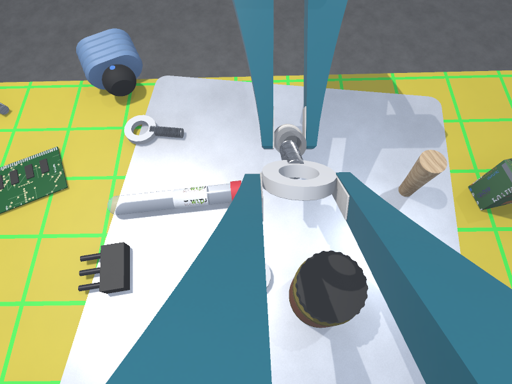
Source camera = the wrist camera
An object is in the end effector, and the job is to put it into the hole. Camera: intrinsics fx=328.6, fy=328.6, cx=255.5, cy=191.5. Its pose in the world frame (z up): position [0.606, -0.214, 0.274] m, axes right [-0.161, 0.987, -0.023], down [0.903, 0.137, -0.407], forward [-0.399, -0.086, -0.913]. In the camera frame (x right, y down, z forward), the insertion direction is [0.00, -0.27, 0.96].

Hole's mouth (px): (292, 145)
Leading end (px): (288, 148)
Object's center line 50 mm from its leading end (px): (300, 186)
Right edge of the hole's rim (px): (301, 145)
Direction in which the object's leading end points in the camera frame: [-0.01, -0.42, 0.91]

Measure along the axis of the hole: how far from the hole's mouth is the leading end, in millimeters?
Unclear from nearly end-on: probably 0 to 12 mm. A side view would settle it.
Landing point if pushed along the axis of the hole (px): (287, 147)

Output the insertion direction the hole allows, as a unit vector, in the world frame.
[-0.63, -0.12, -0.77]

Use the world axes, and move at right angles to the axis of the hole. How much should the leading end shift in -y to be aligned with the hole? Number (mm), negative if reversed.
-2.4

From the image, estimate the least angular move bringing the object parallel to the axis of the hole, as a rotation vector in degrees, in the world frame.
[2, -9, 0]

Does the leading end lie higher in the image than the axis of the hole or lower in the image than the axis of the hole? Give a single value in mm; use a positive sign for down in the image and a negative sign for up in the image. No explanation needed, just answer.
+1.3

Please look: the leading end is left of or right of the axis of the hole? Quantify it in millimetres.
Left, 2.5 mm

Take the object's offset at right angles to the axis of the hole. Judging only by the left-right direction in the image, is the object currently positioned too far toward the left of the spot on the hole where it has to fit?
Yes

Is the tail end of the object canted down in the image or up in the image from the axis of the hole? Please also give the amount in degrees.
Down, 9°

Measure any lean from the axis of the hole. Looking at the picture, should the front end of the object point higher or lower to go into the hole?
lower

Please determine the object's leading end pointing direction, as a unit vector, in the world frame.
[-0.74, -0.14, -0.66]
